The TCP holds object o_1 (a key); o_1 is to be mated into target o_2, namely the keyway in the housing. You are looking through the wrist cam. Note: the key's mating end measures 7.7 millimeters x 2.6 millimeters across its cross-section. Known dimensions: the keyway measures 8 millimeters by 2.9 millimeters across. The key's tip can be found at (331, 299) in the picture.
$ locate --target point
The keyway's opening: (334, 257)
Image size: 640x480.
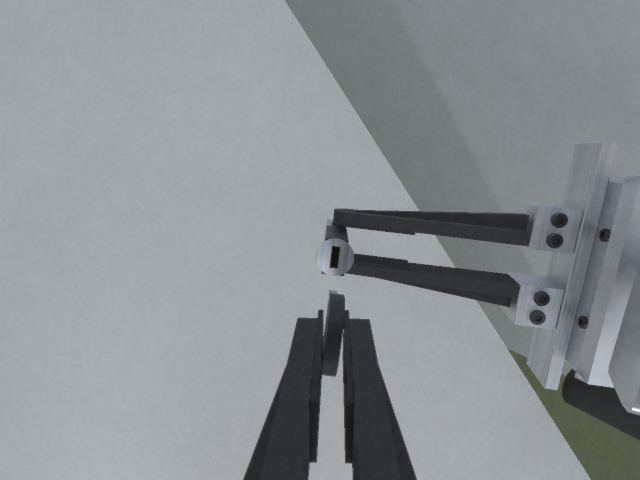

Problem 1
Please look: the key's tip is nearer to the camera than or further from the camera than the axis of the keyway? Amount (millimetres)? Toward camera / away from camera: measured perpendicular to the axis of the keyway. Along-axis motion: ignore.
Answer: 11.5 mm further
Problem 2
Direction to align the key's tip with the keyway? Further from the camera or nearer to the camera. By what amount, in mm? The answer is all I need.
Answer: 11.5 mm nearer
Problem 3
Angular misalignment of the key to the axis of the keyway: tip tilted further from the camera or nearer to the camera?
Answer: Further
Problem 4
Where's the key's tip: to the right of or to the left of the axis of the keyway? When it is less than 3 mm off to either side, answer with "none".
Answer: none
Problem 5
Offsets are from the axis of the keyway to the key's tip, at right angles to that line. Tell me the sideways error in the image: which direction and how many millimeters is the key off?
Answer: Left, 1.1 mm
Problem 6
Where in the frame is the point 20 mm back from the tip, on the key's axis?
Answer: (332, 317)
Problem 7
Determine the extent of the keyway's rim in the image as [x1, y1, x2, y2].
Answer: [329, 245, 340, 268]
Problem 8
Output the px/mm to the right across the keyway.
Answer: 2.8
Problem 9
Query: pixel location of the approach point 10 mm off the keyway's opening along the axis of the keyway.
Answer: (335, 264)
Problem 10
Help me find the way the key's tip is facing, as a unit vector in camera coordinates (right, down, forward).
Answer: [-0.01, -0.13, 0.99]
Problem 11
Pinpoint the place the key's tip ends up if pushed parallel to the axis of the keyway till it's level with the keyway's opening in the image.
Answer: (331, 288)
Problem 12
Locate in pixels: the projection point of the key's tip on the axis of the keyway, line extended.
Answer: (335, 266)
